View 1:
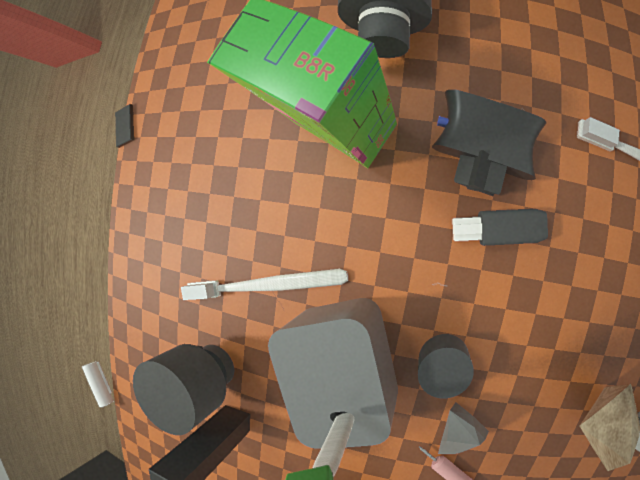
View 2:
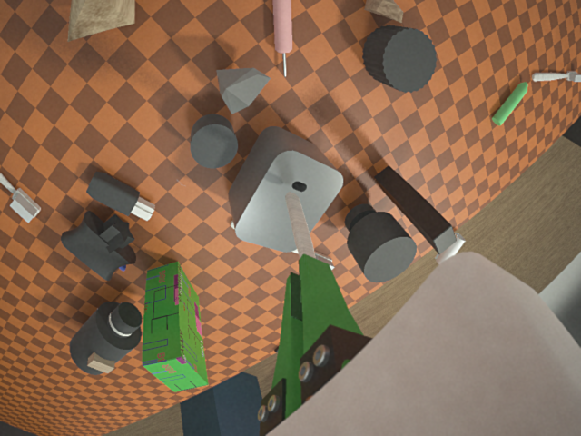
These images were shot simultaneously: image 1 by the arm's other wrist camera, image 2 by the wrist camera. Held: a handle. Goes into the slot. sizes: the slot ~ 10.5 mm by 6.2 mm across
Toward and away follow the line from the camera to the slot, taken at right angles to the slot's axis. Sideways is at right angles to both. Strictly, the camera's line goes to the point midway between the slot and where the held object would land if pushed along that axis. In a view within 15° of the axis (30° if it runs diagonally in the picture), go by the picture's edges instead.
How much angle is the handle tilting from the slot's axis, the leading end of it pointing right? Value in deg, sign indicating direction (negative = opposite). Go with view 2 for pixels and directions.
7

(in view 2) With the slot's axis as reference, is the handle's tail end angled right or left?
left

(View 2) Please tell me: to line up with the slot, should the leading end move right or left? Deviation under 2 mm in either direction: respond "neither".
right

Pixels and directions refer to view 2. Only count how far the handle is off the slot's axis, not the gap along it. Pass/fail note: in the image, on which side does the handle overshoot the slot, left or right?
Left

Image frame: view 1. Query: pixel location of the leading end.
(346, 415)

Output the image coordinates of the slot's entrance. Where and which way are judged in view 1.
(339, 416)

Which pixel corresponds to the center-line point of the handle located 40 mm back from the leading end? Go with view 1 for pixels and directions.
(329, 458)

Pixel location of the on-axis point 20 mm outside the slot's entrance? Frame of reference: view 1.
(329, 438)

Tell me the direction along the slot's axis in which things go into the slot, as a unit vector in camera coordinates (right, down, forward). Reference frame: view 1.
[0.30, -0.06, 0.95]

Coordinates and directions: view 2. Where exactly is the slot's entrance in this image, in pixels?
(299, 186)

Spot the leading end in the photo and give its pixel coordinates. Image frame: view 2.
(291, 194)

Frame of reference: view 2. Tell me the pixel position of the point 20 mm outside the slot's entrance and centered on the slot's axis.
(309, 203)

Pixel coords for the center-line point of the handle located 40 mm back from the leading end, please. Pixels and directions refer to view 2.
(302, 238)

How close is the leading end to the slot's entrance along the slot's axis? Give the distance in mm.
7.0 mm

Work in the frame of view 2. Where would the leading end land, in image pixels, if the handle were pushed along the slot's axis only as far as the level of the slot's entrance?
(288, 188)

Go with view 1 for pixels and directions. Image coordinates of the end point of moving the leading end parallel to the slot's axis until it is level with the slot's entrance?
(349, 408)
